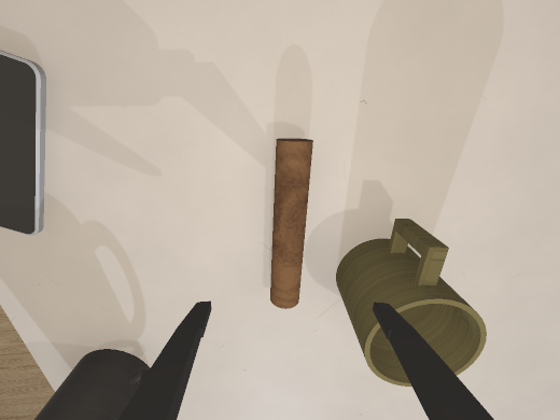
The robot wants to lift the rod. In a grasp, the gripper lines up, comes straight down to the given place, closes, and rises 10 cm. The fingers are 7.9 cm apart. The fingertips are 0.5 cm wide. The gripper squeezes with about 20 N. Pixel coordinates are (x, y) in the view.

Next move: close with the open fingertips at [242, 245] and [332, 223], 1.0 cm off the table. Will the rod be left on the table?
No.
